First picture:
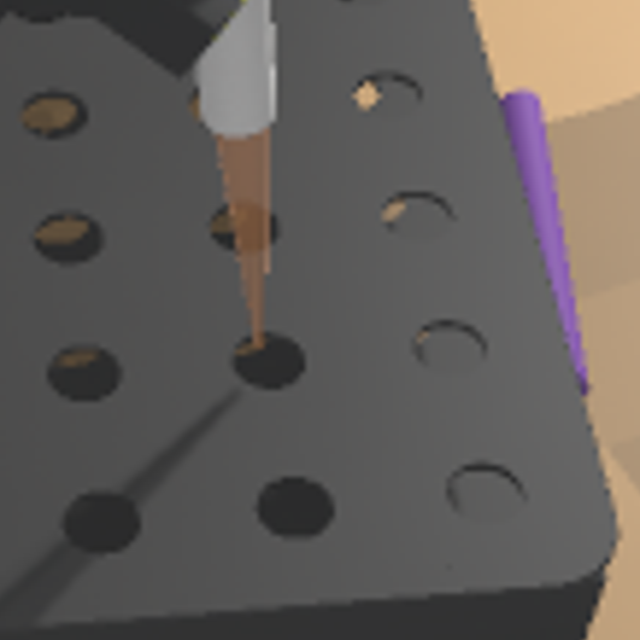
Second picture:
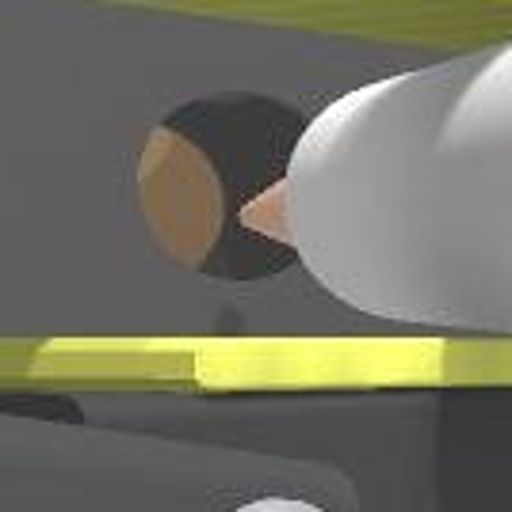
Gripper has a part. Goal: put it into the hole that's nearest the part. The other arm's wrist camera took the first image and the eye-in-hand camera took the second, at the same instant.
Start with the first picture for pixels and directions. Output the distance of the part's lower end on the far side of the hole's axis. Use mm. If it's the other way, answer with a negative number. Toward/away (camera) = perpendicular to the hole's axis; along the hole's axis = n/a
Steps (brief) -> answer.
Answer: The first picture: leading end at (260, 346), hole at (268, 360)
The second picture: leading end at (253, 216), hole at (242, 186)
Let g be the gap along the axis, d the offset away from the first picture's camera, and s the offset to the right in the first picture
s ≈ -1.6 mm
In the first picture it looks 2.1 mm out along the axis: 0.65 g + 0.76 d = 2.1
In the second picture it looks 1.9 mm across the axis (down is positive): -0.97 d - 0.25 s = 1.9
Solving: g = 5.0 mm, d = -1.5 mm
Answer: -1.5
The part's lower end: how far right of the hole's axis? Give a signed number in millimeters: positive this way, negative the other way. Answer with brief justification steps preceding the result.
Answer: Leading end at (260, 346), hole at (268, 360)
Gap along the axis ≈ 5.0 mm
Pushed straight in, it lands at (258, 367)
Its miss has a component of 10.0 px left
Scale that way ≈ 6.35 px/mm
Offset = 10.0 / 6.35 = 1.6 mm
Answer: -1.6
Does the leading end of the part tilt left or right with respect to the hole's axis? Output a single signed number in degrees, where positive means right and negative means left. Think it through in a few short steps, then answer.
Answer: Leading end at (260, 346)
50 mm back along its center line: (237, 94)
If it were straight, that would be at (282, 104)
The difference has a component of 45.9 px left
At about 7.38 px/mm, that's 45.9 / 7.38 = 6.2 mm
Its tail end leans asin(6.2 / 50) = 7° that way, so its leading end points right
Answer: 7
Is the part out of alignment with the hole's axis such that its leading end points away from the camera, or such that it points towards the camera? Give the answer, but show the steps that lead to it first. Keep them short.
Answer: If it were straight, the part would be seen about 41° from end-on
It's seen about 43° from end-on
Its tail end leans 43 - 41 = 2° away from the camera, so its leading end points towards the camera
Answer: towards
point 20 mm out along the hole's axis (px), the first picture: (277, 274)
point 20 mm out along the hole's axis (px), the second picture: (343, 168)
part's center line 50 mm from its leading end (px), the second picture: (428, 199)
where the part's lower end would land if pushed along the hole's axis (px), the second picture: (230, 219)
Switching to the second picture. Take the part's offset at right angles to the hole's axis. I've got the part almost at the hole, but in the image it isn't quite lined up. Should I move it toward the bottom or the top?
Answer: top
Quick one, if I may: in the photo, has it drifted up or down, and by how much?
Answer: Down, 2.1 mm
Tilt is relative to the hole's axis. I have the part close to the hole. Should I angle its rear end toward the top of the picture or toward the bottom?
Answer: Top
